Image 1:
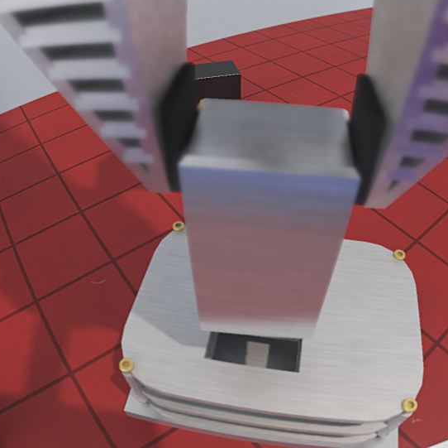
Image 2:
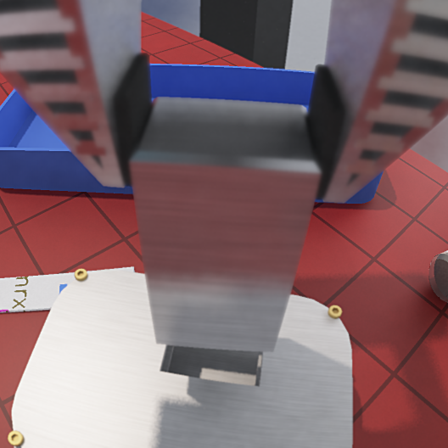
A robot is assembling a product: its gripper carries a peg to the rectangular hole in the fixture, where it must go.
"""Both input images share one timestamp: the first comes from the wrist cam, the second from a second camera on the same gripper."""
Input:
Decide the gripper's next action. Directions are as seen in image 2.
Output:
Roll the peg 5° clockwise, as seen from its upper end. Then push it straight in.
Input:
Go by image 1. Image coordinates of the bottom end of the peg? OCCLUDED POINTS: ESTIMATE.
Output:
[258, 304]
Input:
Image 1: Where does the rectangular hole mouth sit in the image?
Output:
[256, 337]
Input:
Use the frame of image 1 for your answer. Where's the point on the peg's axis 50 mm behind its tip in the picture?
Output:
[269, 166]
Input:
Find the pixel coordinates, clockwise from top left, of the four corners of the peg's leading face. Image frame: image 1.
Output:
[214, 274], [306, 282], [306, 336], [206, 328]
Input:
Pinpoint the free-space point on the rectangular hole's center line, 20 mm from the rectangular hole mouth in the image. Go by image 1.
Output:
[258, 303]
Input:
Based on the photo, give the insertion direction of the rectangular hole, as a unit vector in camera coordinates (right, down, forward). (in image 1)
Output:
[-0.02, 0.74, 0.68]
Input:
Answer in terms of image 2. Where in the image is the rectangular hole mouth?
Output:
[214, 349]
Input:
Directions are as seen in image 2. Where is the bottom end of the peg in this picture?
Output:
[217, 317]
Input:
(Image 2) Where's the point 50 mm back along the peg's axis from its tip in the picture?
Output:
[225, 165]
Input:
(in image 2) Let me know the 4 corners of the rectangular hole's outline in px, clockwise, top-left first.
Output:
[173, 313], [265, 326], [259, 386], [159, 371]
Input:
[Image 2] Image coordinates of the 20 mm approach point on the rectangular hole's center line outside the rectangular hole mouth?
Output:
[217, 316]
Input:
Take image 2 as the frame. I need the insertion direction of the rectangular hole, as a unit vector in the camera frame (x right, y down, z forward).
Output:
[-0.02, 0.74, 0.68]
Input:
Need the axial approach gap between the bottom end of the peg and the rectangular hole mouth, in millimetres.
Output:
19.4 mm
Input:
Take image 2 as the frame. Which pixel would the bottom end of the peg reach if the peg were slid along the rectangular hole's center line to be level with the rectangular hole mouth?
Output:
[214, 349]
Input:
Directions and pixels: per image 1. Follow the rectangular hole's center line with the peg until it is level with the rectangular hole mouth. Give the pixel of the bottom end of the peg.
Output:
[256, 337]
